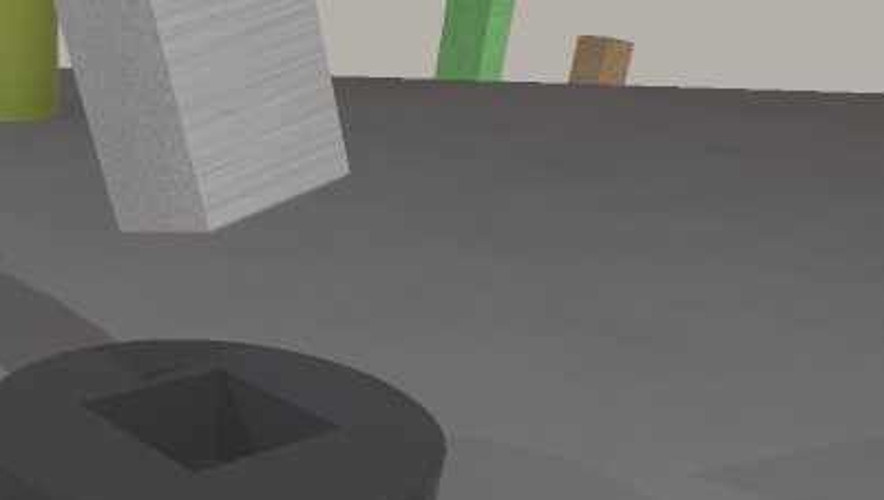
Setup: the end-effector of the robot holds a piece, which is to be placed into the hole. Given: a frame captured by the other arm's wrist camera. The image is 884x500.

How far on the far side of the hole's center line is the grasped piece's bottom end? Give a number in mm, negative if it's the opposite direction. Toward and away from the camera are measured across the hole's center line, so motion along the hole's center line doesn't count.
2.6
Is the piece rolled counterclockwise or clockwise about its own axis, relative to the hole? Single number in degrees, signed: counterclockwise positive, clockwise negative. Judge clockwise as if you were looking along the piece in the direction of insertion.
-5
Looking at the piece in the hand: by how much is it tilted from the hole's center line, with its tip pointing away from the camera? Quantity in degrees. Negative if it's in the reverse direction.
-3
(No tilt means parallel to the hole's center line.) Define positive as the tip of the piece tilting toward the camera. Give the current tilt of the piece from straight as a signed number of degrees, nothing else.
3
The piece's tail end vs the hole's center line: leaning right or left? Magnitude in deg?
left, 19°
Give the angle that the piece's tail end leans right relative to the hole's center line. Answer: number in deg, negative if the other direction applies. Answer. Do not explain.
-19
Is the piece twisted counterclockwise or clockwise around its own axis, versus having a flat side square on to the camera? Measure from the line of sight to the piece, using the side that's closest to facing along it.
counterclockwise
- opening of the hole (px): (210, 407)
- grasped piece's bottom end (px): (230, 205)
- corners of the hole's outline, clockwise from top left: (75, 394), (221, 360), (349, 420), (195, 465)
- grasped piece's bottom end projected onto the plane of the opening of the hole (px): (214, 402)
